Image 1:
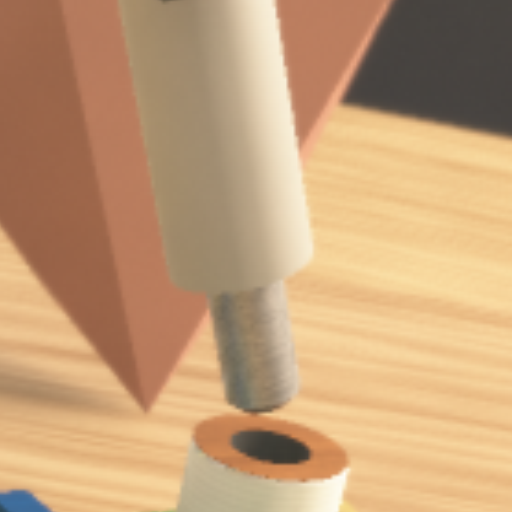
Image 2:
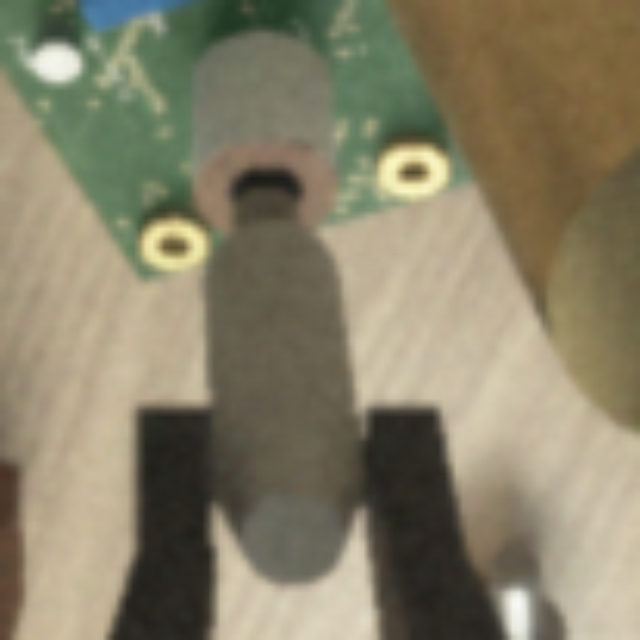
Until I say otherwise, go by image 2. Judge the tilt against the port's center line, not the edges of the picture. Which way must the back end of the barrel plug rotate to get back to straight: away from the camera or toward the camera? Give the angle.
Away from the camera, 20°
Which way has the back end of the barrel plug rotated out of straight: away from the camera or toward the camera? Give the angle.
Toward the camera, 20°
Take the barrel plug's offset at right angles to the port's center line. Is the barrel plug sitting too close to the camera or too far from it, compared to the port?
Too close
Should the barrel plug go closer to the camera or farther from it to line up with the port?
Farther
